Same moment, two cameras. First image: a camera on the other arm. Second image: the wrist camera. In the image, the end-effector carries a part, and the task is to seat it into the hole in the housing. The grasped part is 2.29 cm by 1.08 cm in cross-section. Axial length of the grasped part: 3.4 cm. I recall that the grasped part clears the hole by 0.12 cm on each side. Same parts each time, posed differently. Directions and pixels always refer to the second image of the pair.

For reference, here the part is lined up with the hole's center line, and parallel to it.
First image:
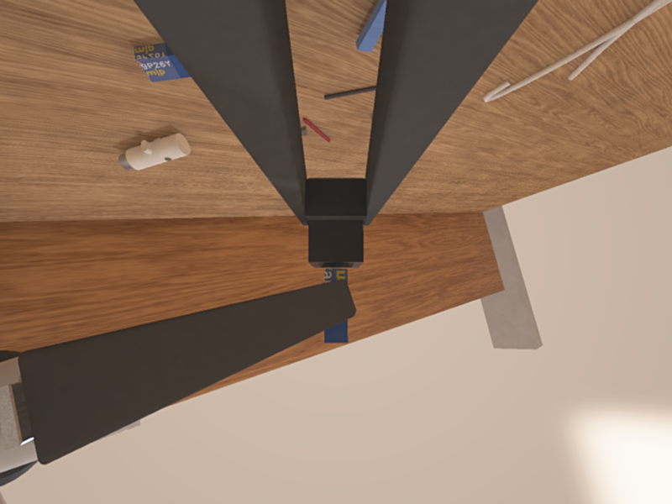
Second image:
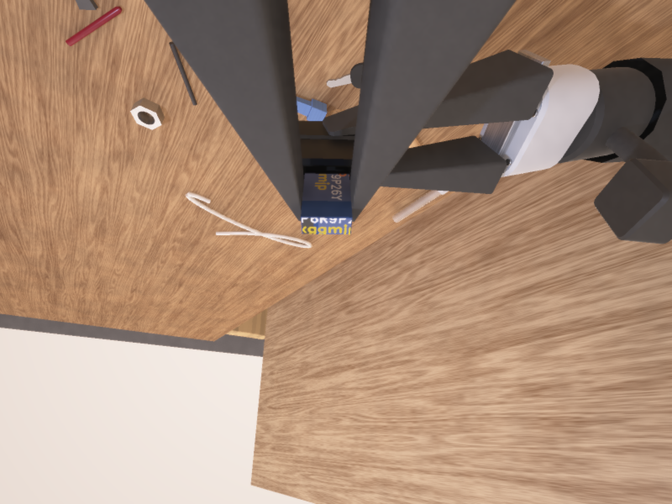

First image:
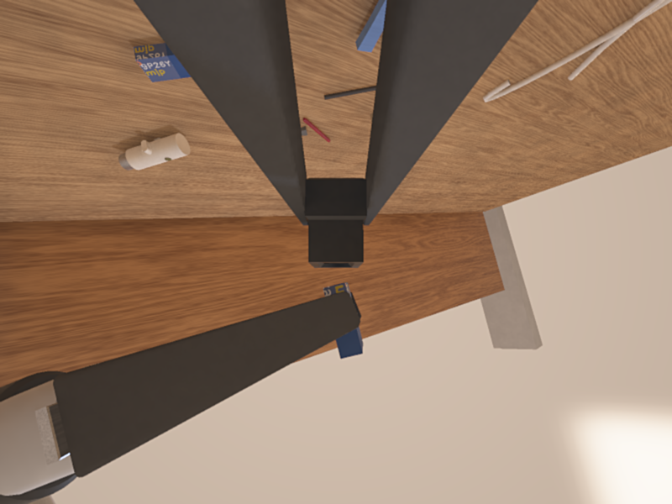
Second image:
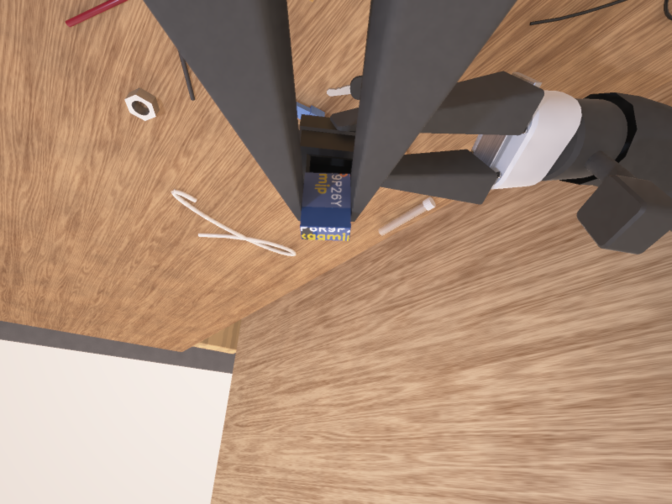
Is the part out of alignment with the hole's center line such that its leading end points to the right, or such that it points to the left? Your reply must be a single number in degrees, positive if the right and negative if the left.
+2
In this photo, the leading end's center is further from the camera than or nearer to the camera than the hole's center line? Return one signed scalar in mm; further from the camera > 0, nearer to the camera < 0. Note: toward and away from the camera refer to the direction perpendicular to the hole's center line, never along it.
-0.4
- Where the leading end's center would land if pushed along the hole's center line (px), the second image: [327, 170]

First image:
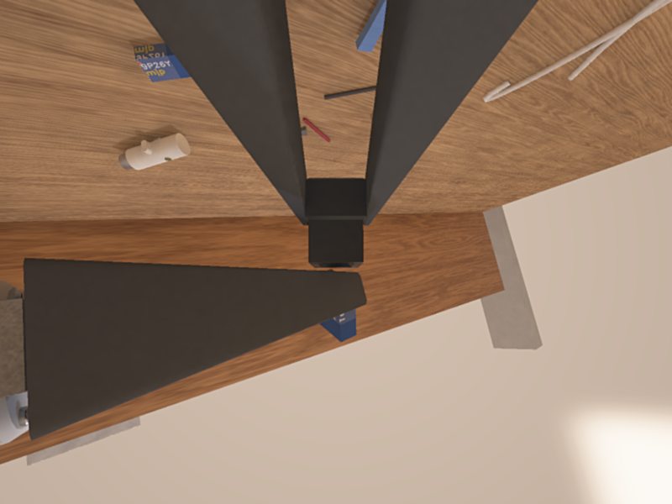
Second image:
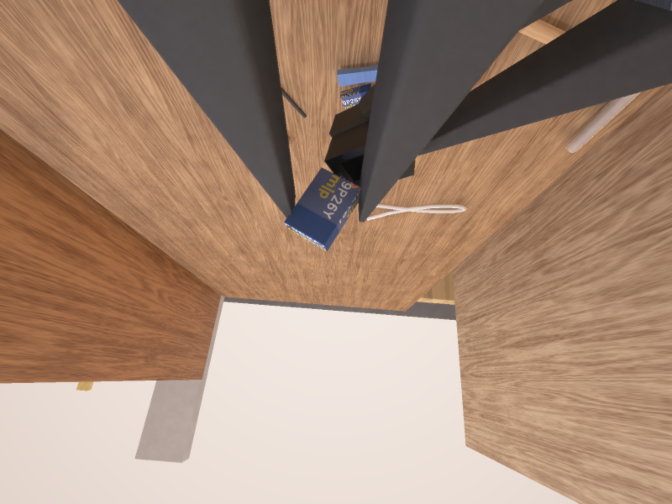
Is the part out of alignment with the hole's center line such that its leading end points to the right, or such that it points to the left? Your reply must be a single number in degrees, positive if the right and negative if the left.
+18
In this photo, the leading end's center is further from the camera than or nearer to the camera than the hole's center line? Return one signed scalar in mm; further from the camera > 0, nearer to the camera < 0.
+8.0
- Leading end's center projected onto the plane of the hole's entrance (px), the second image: [344, 174]

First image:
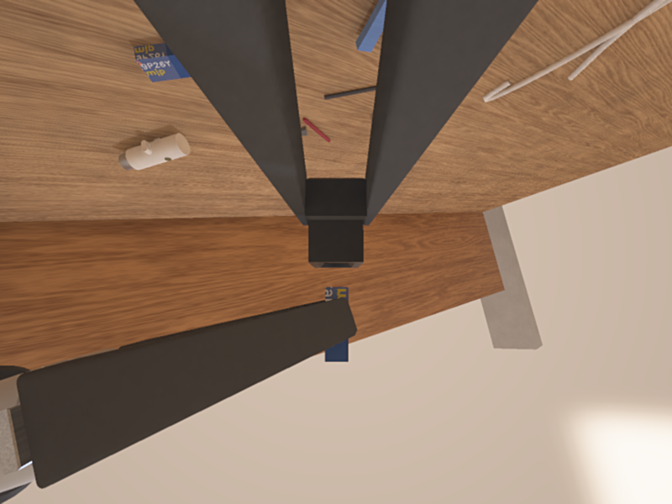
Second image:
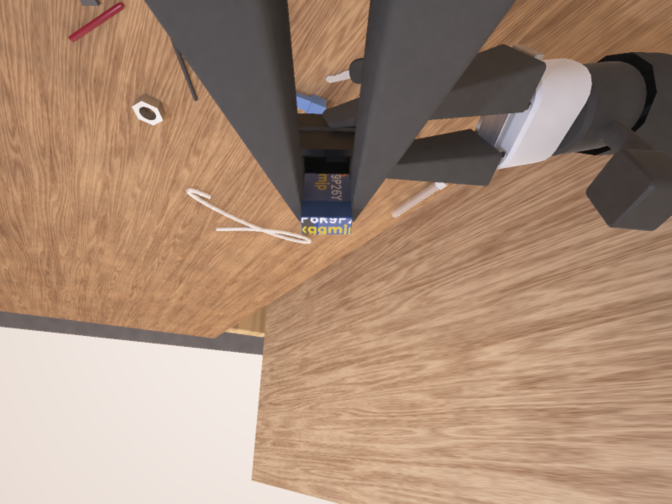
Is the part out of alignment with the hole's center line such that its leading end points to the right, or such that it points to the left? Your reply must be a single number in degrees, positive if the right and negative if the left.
0
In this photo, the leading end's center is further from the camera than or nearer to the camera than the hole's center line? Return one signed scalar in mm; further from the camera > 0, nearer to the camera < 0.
+0.4
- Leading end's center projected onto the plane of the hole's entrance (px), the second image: [327, 170]
